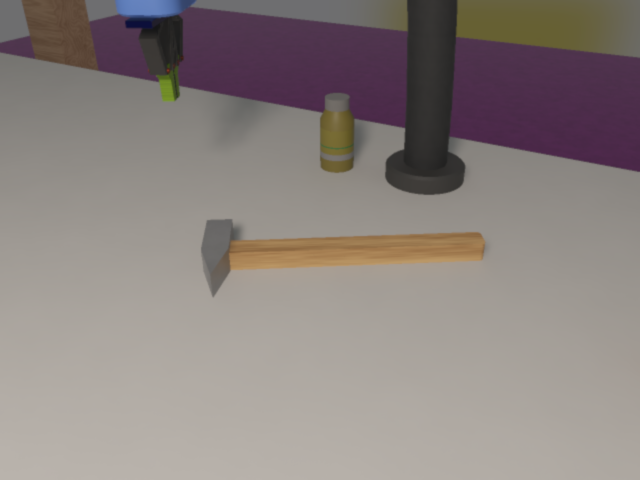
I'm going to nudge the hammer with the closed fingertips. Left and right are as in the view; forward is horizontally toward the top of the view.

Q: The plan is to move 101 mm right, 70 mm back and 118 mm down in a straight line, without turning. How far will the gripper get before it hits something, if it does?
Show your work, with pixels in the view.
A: Path of the gripper's tip: [171, 98] to [280, 244]
Height above the table: 124 mm to 6 mm
After 163 mm, a finger hits the hammer at [278, 238].
Answer: About 163 mm
